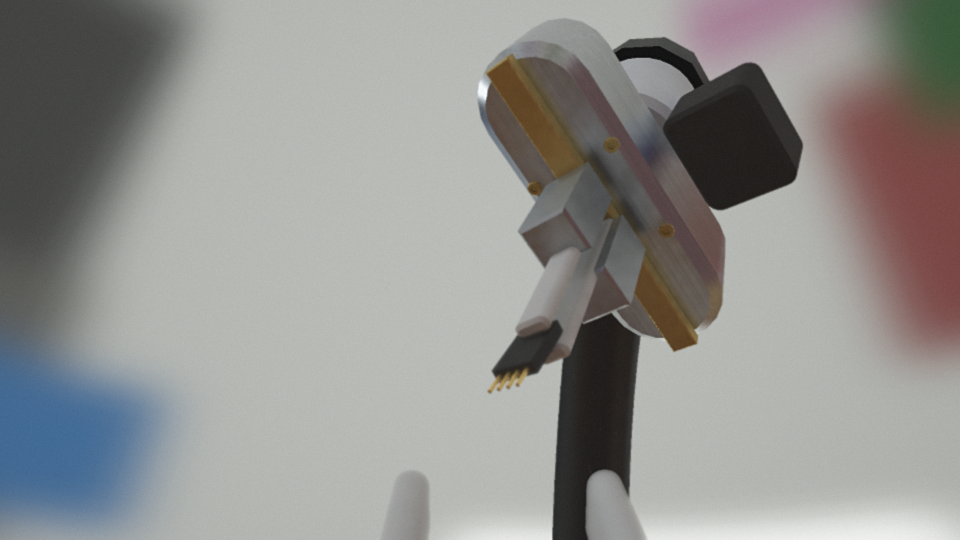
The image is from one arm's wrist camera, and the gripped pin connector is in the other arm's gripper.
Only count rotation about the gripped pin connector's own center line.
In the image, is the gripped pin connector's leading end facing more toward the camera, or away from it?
Toward
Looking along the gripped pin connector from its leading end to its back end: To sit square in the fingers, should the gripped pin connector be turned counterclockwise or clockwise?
Counterclockwise
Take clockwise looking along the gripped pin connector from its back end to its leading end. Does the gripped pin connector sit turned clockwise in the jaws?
No
